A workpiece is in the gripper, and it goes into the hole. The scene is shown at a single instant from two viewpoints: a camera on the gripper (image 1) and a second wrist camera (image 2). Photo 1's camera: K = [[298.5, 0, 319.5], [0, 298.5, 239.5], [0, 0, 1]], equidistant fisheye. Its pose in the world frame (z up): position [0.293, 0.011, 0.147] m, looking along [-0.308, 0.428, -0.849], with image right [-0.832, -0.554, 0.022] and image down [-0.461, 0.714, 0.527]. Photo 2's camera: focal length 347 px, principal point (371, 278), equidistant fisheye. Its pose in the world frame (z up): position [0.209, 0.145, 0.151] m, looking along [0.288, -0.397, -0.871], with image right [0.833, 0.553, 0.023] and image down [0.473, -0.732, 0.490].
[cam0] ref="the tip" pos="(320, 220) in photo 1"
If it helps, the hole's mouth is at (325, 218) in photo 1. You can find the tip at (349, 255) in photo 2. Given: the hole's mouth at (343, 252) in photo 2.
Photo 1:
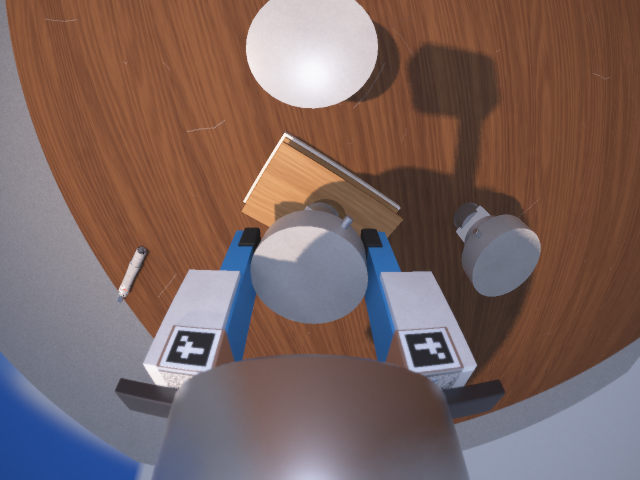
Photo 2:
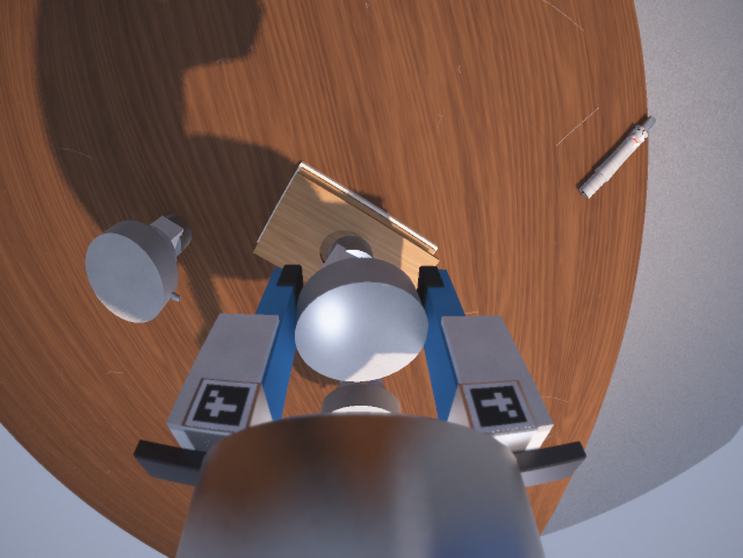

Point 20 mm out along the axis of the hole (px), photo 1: (326, 235)
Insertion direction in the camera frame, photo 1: [-0.02, -0.53, 0.85]
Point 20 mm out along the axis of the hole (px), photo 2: (341, 270)
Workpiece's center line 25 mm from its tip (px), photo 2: (353, 282)
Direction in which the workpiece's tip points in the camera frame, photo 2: [-0.13, -0.55, 0.83]
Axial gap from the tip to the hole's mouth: 3 mm
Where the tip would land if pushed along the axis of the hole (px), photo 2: (349, 252)
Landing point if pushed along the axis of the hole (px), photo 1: (320, 217)

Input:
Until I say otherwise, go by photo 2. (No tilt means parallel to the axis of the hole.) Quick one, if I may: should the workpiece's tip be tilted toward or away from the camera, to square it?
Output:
Away

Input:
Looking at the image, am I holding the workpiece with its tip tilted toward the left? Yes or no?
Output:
Yes

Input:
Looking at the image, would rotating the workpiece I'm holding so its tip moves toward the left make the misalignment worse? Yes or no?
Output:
Yes

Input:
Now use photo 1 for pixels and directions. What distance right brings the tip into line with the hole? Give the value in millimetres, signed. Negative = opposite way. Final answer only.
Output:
3

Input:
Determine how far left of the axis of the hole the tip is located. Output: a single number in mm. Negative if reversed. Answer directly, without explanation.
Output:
3
